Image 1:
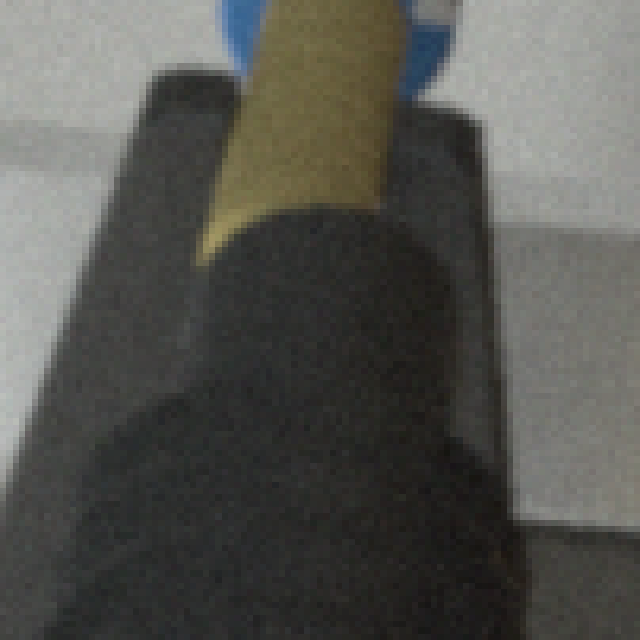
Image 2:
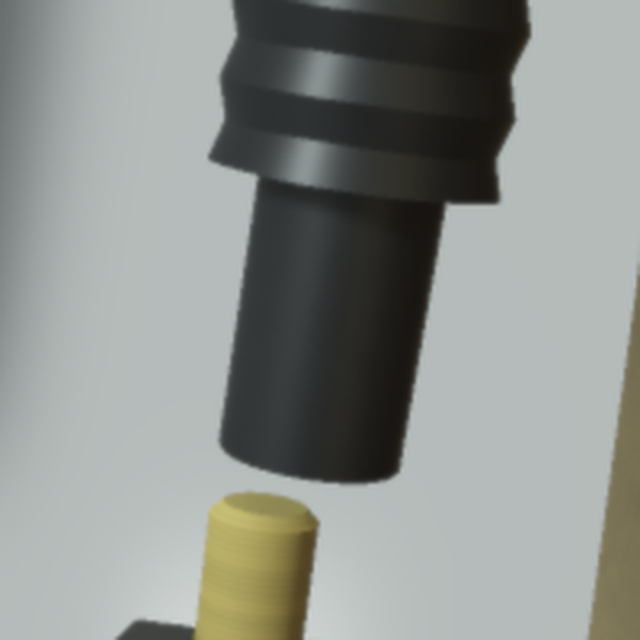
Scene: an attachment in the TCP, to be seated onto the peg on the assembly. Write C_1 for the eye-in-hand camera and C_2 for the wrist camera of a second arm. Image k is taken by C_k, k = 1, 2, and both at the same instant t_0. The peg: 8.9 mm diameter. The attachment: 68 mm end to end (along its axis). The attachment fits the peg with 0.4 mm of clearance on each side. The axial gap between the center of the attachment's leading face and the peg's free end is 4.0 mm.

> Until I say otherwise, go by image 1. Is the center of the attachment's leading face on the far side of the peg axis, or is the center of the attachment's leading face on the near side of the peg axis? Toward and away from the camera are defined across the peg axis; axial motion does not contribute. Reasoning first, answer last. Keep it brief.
Image 1: leading end at [327, 320], peg at [280, 281]
Image 2: leading end at [308, 458], peg at [265, 503]
Let g be the gap along the axis, d the offset away from image 1's camera, and s the offset to the right in image 1
s ≈ 2.9 mm
In image 1 it looks 1.5 mm out along the axis: 0.53 g + 0.85 d - 0.01 s = 1.5
In image 2 it looks 4.0 mm out along the axis: 0.97 g - 0.26 d - 0.02 s = 4.0
Solving: g = 4.0 mm, d = -0.7 mm
So: Near side
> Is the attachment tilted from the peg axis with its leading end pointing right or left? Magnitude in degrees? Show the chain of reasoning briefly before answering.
Leading end at [327, 320]
20 mm back along its center line: [296, 543]
If it were straight, that would be at [284, 540]
The difference has a component of 12.0 px right
At about 20.8 px/mm, that's 12.0 / 20.8 = 0.6 mm
Its tail end leans asin(0.6 / 20) = 2° that way, so its leading end points left
So: 2° left
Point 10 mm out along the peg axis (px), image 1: [257, 382]
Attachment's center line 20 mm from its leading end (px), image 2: [348, 209]
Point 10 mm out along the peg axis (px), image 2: [281, 382]
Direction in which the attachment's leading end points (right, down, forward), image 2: [-0.14, 0.96, 0.26]
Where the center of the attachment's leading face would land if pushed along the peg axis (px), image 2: [302, 506]
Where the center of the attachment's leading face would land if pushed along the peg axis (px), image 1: [335, 281]
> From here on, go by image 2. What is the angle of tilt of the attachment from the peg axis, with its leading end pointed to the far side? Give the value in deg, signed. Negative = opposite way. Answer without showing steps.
0
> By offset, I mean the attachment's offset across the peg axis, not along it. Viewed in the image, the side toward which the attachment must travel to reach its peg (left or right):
Left
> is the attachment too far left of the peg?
no
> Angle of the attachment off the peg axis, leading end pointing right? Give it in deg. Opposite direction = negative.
-2
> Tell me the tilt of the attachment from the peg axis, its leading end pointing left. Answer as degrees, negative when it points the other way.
2
